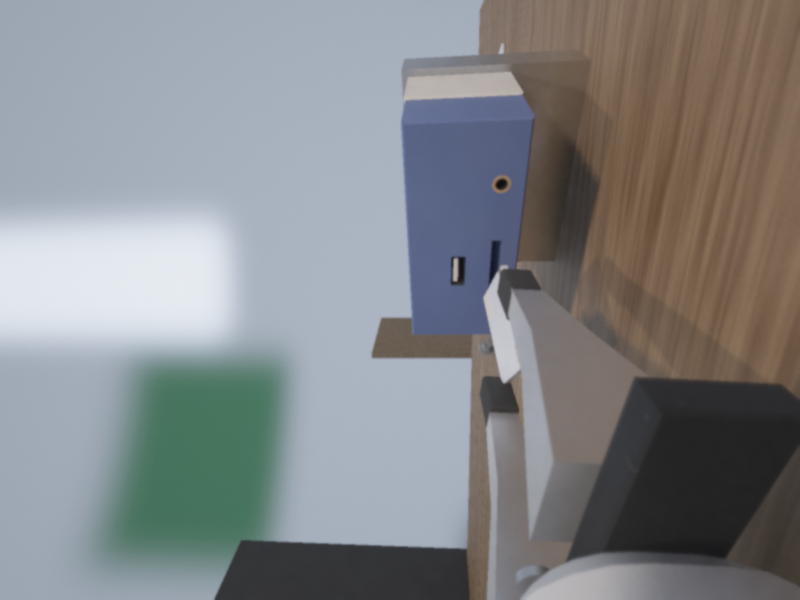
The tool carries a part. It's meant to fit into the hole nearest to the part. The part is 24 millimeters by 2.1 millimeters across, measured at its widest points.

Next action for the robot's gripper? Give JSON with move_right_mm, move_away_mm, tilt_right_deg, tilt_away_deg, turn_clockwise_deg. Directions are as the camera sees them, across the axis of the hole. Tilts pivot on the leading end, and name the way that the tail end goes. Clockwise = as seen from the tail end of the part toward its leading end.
{"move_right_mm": 0.6, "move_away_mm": 4.0, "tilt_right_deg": -2, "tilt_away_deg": -30, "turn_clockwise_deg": -6}
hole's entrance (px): [494, 270]
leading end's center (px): [494, 282]
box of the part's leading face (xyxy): [483, 264, 507, 297]
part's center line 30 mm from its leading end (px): [514, 368]
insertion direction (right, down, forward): [0.06, -0.61, 0.79]
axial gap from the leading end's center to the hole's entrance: 12.3 mm
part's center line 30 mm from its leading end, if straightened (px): [505, 343]
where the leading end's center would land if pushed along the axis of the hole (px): [490, 262]
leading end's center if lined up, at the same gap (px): [498, 291]
